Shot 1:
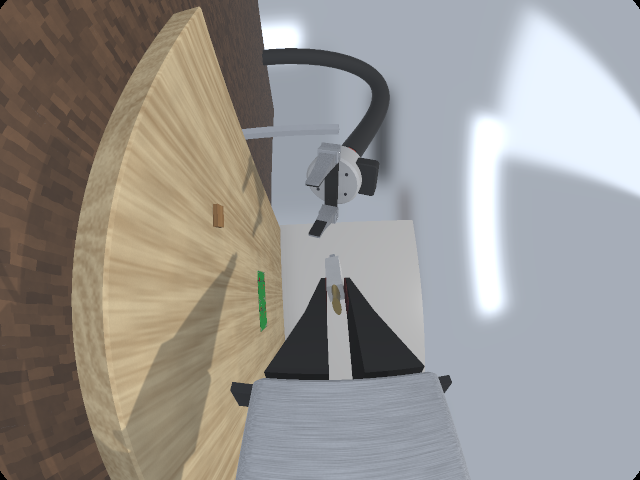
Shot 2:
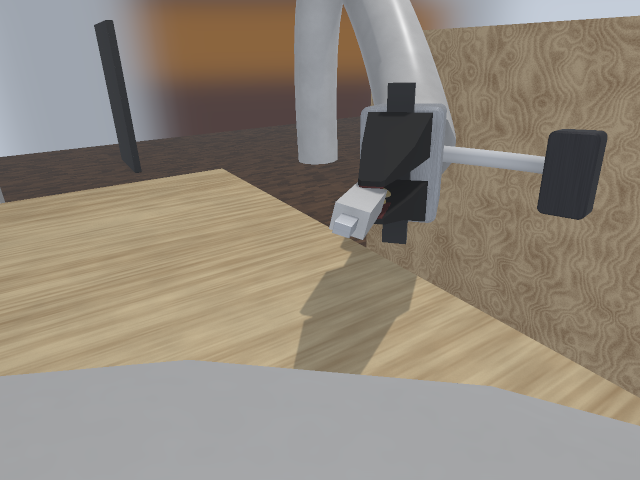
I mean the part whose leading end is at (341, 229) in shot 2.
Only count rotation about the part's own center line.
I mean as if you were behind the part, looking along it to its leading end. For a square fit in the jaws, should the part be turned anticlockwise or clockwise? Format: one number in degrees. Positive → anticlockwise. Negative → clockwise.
-13.6
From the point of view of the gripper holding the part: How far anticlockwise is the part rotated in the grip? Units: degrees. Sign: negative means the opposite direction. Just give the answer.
13.6
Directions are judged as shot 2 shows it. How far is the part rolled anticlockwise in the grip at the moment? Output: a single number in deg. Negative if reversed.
-13.6
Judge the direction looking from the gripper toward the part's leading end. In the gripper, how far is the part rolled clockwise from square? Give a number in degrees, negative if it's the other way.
-13.6
